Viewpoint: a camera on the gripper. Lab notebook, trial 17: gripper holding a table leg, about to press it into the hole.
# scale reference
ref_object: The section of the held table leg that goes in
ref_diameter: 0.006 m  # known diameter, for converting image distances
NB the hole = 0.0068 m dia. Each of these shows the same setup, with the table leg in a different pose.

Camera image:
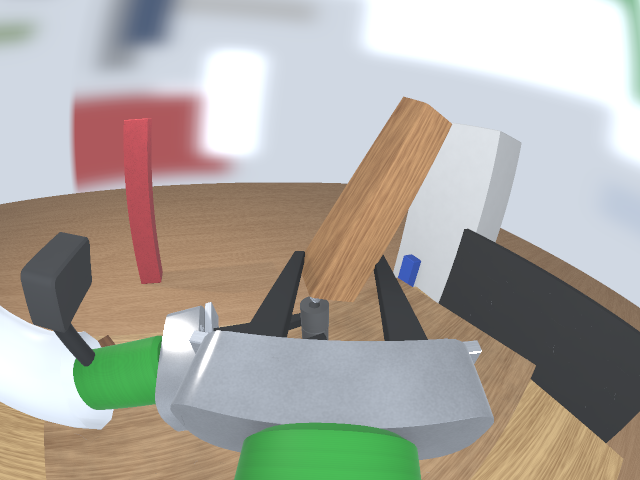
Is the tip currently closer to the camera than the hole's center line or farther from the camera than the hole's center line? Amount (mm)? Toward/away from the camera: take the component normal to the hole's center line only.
farther, 1 mm

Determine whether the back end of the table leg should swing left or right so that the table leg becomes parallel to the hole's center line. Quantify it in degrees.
left, 26°
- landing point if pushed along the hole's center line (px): (314,303)
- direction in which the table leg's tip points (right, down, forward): [-0.44, 0.80, 0.41]

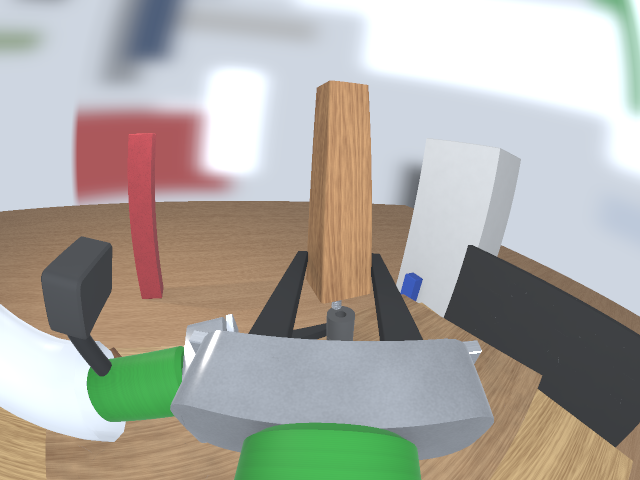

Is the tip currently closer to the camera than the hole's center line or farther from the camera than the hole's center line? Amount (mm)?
closer, 3 mm

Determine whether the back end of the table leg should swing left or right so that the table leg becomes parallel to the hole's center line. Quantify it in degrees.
0°
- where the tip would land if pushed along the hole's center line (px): (336,316)
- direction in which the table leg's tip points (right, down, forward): [-0.01, 0.94, 0.34]

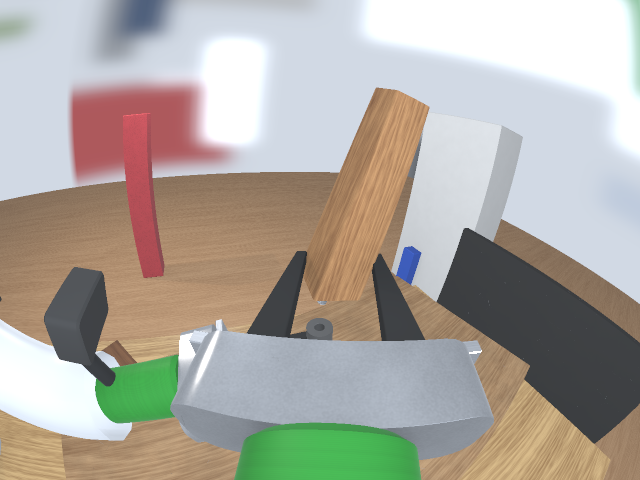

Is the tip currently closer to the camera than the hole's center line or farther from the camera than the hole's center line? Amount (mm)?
0 mm

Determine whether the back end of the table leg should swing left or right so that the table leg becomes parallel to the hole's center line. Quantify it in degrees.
left, 18°
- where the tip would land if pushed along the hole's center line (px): (321,327)
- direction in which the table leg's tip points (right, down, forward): [-0.31, 0.85, 0.43]

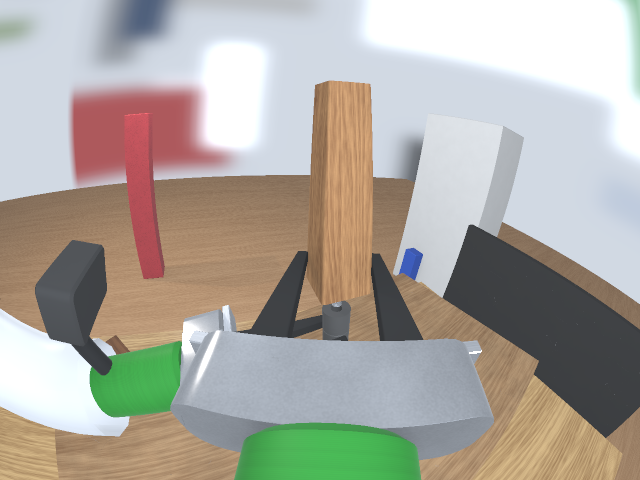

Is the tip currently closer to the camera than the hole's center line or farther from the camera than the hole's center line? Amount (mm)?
0 mm

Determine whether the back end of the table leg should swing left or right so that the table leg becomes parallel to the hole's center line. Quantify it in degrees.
0°
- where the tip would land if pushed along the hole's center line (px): (336,307)
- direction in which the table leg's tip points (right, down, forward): [-0.01, 0.90, 0.44]

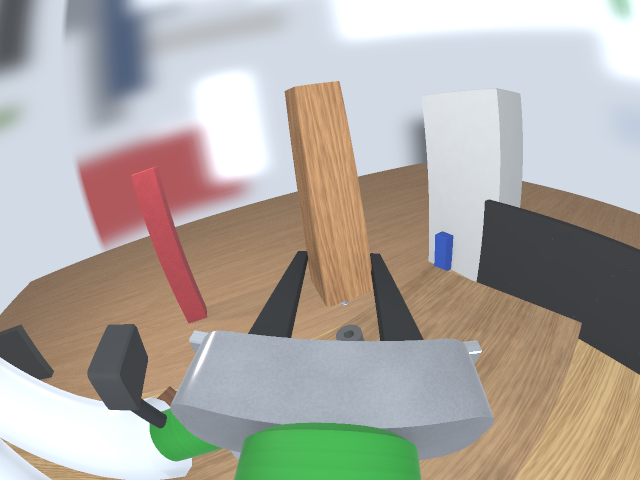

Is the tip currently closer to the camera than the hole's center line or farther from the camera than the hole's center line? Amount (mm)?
farther, 2 mm

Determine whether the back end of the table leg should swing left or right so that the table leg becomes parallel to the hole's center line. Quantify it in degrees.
left, 6°
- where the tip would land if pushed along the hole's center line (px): (352,330)
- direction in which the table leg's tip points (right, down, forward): [0.14, 0.86, 0.48]

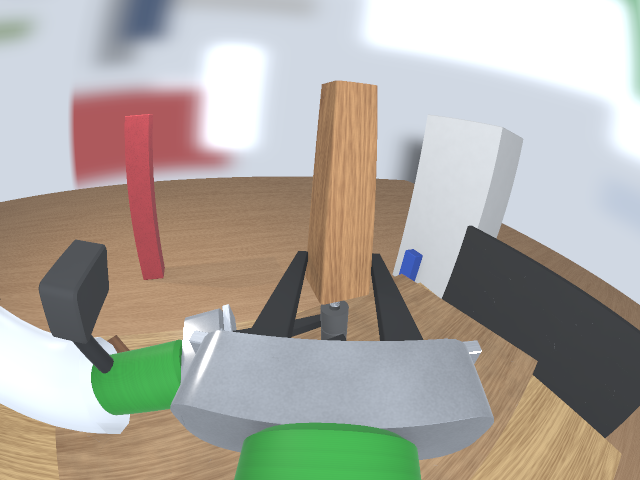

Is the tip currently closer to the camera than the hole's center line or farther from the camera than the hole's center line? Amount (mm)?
closer, 3 mm

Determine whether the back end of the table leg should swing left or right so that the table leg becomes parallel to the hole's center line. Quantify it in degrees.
left, 2°
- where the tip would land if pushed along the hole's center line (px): (334,309)
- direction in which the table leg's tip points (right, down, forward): [-0.04, 0.90, 0.44]

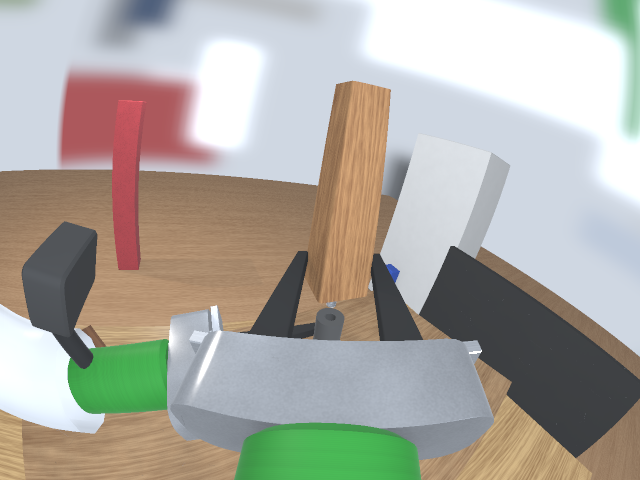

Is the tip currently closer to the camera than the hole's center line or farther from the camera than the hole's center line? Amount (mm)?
farther, 1 mm

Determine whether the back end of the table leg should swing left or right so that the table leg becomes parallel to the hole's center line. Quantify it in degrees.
right, 1°
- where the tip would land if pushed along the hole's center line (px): (329,315)
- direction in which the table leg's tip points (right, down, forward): [-0.11, 0.91, 0.41]

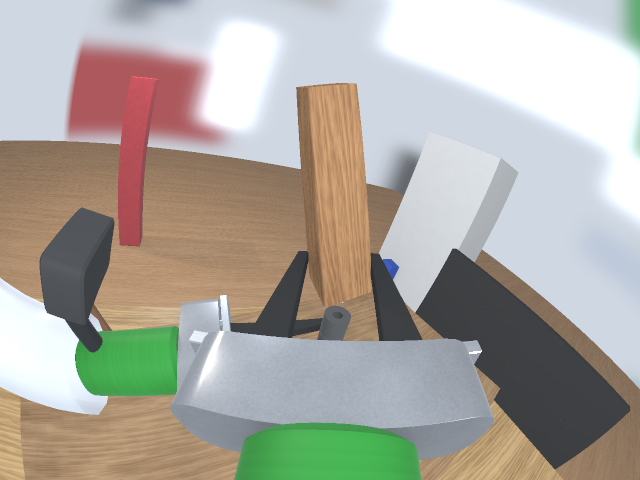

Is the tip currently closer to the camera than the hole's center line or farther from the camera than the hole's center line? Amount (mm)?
farther, 1 mm

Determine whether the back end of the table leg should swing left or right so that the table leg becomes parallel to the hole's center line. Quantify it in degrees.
right, 13°
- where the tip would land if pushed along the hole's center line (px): (336,313)
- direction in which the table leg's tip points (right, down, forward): [0.08, 0.82, 0.56]
